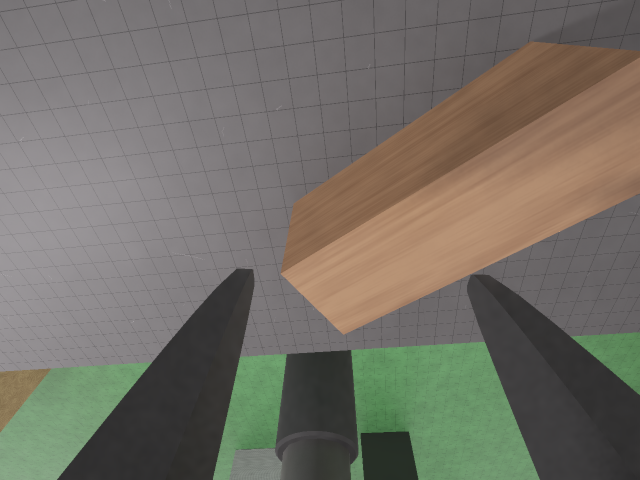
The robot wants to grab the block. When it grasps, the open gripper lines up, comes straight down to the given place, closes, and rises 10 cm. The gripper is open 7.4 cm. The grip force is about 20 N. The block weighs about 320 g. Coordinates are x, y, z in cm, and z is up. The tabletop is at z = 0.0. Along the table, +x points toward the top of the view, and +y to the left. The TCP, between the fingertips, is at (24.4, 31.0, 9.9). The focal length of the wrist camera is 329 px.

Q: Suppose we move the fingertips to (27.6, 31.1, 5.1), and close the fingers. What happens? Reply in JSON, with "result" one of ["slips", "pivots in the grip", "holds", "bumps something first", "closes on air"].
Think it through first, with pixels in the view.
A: Open fingertips: (266, 143) and (444, 147)
Their height above the table: 5.1 cm
Way in: a finger hits the block at (471, 157).
Answer: {"result": "bumps something first"}

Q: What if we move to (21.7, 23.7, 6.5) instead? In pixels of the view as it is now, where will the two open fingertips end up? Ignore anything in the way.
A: (426, 276) and (583, 280)
